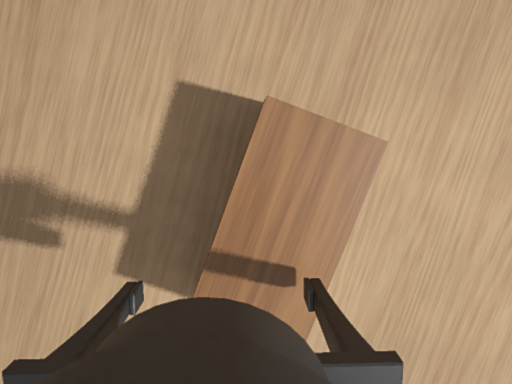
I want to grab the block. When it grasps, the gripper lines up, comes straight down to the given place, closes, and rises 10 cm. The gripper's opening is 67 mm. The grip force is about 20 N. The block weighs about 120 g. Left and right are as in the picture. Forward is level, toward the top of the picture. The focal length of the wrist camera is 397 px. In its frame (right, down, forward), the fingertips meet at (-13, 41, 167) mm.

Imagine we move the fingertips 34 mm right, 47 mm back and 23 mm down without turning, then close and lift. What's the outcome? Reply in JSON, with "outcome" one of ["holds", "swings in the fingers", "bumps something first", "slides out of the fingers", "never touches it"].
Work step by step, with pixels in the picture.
Open fingertips: (228, 361) and (362, 358)
Their height above the table: 20 mm
Way in: clear.
Between the pads: nothing. They close 6 mm to the side of it.
Answer: {"outcome": "never touches it"}

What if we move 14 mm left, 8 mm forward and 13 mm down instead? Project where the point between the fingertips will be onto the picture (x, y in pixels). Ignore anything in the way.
(194, 260)
